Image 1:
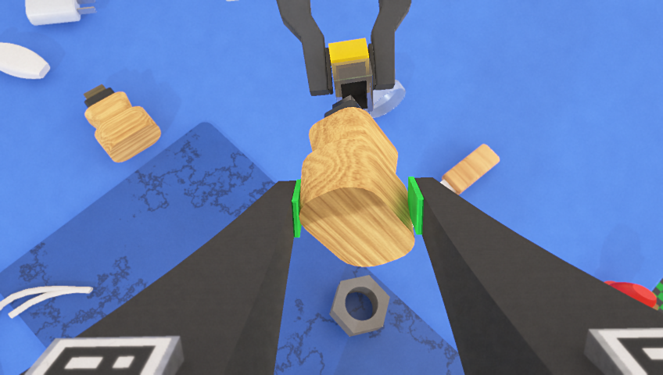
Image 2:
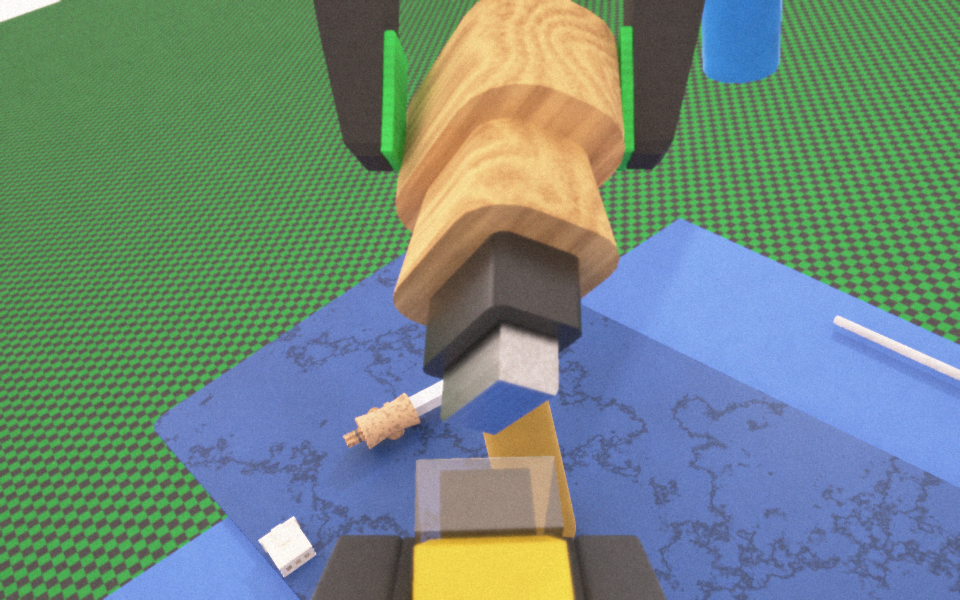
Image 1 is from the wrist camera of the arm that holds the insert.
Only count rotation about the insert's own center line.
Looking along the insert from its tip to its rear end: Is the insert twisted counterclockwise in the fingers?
No

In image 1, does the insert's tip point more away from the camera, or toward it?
Away
